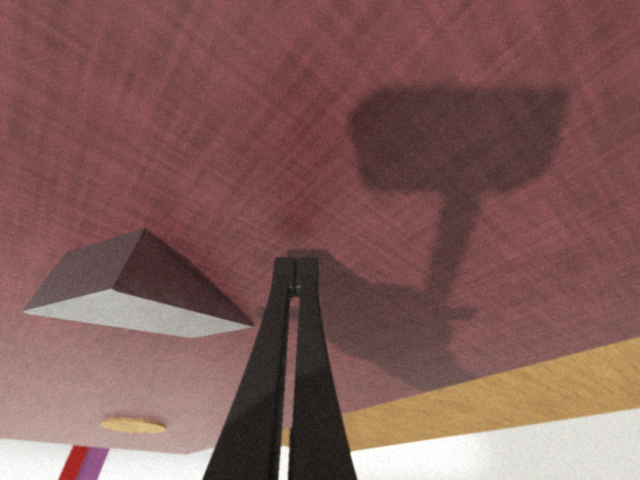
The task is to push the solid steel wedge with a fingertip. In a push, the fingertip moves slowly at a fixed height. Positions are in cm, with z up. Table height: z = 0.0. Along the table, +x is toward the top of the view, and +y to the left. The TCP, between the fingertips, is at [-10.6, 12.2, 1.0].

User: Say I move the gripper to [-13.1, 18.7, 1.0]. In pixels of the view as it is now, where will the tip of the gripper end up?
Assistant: [172, 292]

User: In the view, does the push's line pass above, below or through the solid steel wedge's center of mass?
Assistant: Through it

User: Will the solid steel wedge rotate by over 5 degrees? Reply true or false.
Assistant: false
